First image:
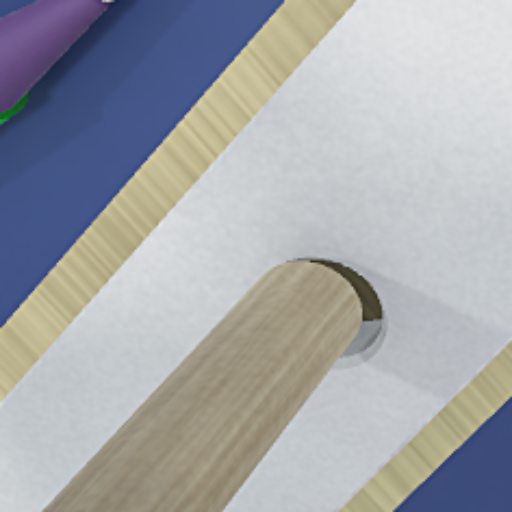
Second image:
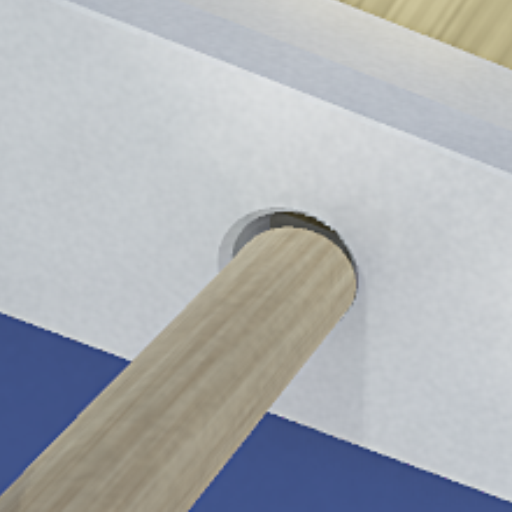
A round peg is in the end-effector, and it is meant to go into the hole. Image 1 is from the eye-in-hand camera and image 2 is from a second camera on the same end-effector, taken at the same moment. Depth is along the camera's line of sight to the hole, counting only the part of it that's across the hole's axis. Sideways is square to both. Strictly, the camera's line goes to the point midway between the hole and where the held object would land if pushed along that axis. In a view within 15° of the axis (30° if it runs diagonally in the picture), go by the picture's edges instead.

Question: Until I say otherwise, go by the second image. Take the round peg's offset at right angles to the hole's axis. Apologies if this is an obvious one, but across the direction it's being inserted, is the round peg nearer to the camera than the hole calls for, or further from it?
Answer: nearer

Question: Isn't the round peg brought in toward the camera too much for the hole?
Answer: Yes

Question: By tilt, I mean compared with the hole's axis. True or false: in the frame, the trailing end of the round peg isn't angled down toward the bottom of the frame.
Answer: False

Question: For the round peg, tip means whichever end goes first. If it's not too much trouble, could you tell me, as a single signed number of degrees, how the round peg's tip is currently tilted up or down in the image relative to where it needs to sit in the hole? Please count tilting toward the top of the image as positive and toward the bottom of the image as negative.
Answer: +3°
